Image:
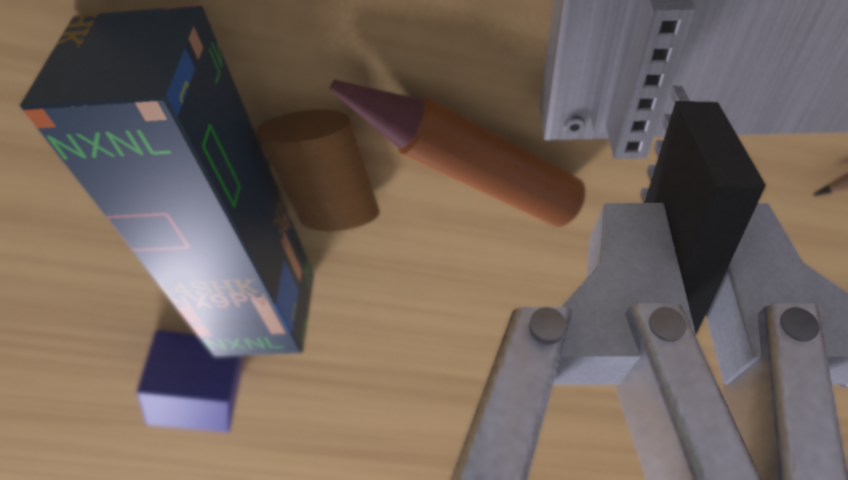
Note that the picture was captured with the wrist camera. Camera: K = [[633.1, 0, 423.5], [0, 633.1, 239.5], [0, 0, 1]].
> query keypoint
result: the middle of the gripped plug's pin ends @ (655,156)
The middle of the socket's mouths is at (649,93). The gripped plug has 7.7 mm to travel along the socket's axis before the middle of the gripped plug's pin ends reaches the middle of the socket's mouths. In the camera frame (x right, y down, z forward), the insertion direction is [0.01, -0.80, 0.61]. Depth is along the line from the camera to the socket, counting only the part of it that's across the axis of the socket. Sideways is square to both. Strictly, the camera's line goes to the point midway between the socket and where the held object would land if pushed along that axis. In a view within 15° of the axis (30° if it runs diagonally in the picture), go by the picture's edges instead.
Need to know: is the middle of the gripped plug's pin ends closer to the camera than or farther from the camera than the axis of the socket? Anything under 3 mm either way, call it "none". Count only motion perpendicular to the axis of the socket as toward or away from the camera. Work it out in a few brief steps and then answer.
Leading end at (655,156), socket at (649,93)
Gap along the axis ≈ 7.7 mm
Pushed straight in, it lands at (646,125)
Its miss has a component of 29.9 px farther from the camera
Scale that way ≈ 4.12 px/mm
Offset = 29.9 / 4.12 = 7.3 mm
Answer: Farther
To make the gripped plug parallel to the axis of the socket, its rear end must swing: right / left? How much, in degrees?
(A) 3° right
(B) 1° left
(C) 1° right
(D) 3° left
D
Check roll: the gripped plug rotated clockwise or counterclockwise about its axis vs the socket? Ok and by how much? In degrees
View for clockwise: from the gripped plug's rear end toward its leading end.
3° clockwise
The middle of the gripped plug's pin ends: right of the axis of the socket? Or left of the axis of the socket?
Left
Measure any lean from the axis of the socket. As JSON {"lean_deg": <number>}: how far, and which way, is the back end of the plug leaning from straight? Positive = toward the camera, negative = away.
{"lean_deg": 10}
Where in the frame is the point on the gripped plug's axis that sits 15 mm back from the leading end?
(677,212)
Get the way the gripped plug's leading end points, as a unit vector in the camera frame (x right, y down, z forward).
[0.04, -0.67, 0.74]
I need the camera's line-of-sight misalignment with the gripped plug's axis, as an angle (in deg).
38
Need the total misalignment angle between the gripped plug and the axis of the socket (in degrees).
10
